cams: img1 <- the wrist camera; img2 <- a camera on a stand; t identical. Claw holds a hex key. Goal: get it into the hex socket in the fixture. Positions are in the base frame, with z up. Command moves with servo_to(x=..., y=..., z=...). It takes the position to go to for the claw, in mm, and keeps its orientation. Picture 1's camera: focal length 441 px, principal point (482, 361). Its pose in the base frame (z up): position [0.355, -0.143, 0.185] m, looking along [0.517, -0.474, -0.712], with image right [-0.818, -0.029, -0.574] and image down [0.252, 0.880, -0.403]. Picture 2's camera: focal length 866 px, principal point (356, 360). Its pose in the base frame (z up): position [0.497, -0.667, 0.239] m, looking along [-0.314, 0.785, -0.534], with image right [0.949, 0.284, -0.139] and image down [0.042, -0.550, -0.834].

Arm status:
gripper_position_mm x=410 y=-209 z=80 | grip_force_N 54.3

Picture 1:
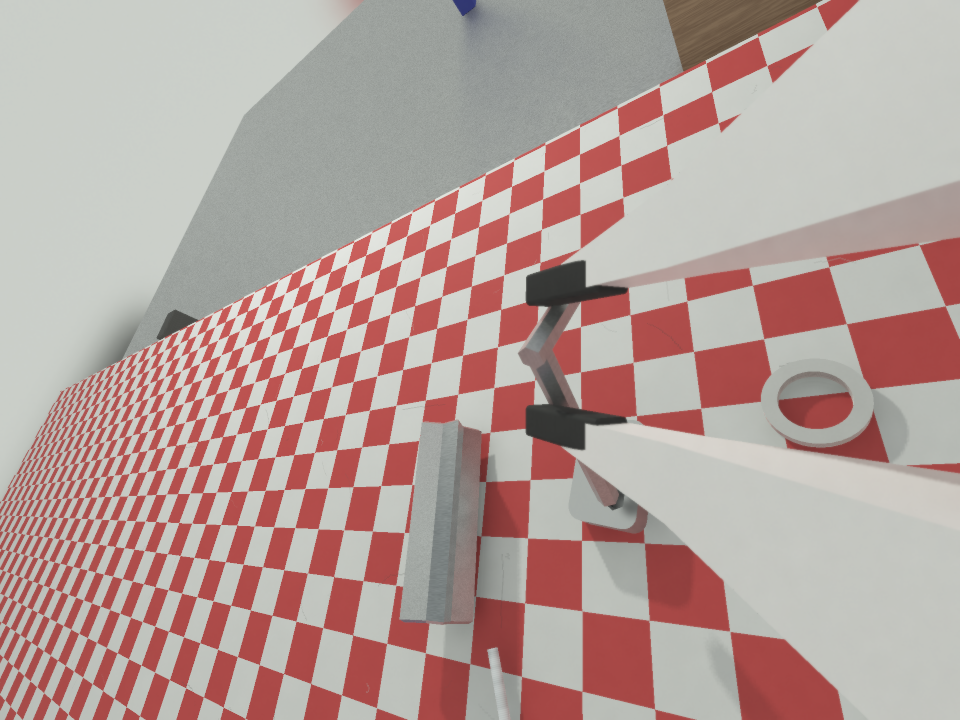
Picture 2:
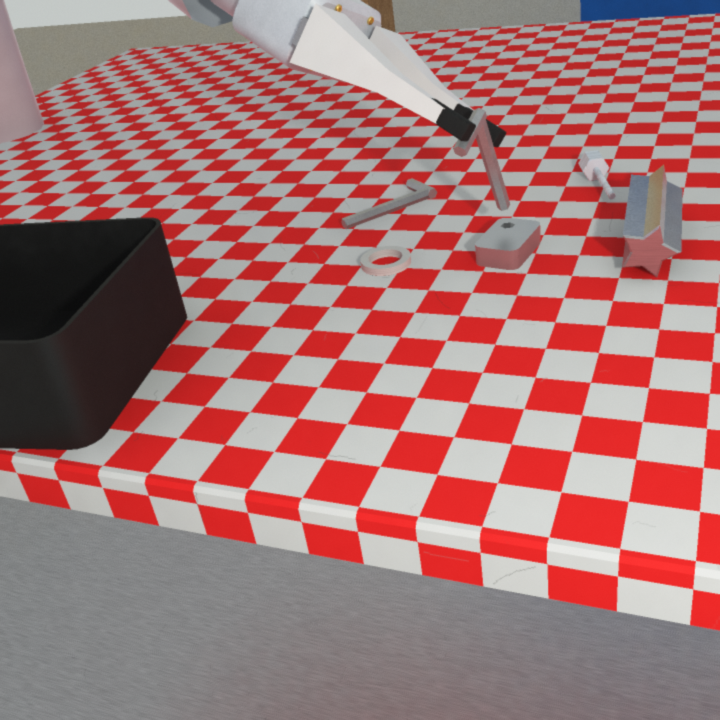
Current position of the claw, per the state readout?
x=410 y=-209 z=80

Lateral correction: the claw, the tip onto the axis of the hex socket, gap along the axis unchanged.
servo_to(x=412, y=-211, z=80)
